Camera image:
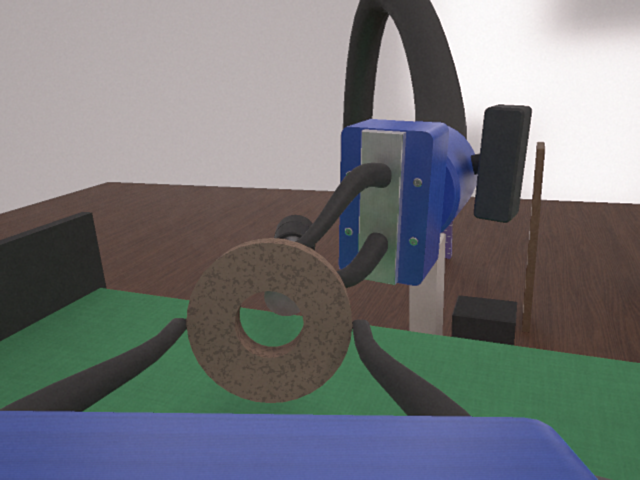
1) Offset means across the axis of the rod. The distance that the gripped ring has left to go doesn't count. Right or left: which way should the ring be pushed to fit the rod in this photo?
It should be pushed to the right.
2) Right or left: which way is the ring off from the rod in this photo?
It's off to the left.
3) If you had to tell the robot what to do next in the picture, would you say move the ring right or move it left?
I'd say move it right.
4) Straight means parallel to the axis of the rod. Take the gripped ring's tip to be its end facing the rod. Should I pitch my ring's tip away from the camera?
No.
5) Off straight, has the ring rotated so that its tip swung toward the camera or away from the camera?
Away from the camera
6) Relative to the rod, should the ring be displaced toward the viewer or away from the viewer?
Toward the viewer
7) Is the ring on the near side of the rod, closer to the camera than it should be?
No
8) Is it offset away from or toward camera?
Away
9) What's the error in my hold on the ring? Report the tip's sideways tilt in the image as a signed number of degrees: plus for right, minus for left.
2°
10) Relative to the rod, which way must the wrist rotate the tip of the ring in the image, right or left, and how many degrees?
Left, 2 degrees
